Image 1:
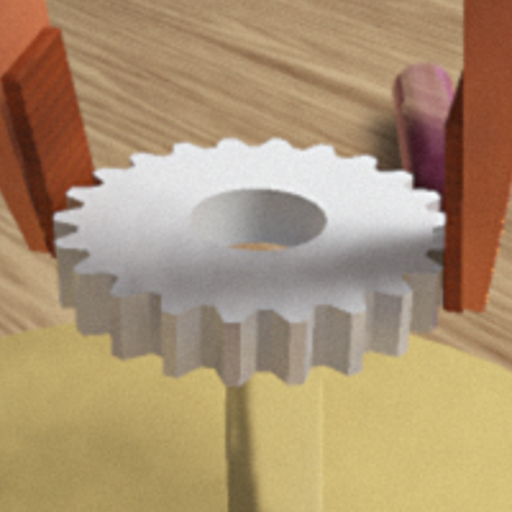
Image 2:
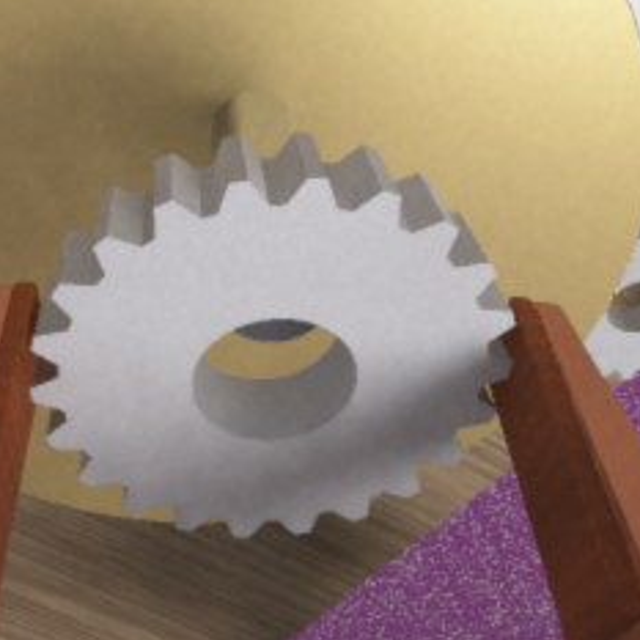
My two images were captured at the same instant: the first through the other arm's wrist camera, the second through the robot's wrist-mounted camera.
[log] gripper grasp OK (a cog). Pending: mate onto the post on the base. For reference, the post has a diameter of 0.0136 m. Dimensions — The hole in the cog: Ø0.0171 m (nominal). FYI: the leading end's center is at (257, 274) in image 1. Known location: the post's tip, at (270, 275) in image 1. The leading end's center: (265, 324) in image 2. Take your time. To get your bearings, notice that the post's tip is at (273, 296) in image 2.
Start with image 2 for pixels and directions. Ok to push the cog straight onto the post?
Not yet. Swing the cog's back end 3° left, pivoting on its leading end. Shift the cog 1 mm right and 3 mm towards the camera. Then guide it straight on.
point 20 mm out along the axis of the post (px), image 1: (268, 131)
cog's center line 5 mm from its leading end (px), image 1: (258, 240)
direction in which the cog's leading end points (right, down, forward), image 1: [-0.07, 0.88, 0.47]
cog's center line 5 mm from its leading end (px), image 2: (270, 358)
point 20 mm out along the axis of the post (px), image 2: (292, 452)
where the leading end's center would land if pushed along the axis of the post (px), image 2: (264, 315)
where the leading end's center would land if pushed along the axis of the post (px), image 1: (257, 284)
